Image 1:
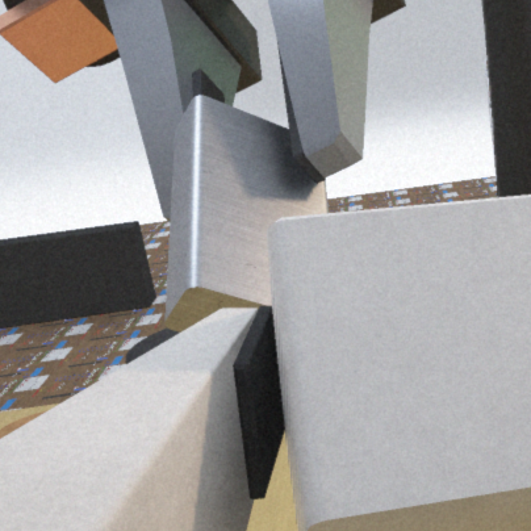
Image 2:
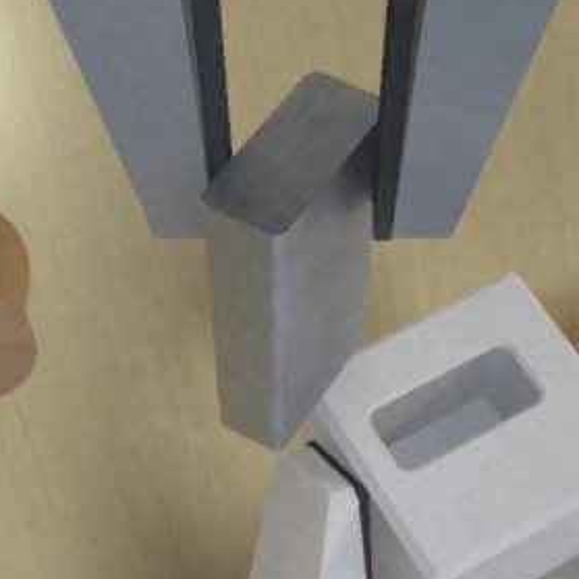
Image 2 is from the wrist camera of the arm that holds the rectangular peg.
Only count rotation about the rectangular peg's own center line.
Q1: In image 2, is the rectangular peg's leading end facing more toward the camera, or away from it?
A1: Away
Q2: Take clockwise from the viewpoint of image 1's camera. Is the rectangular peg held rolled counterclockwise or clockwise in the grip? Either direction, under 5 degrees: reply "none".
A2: Counterclockwise
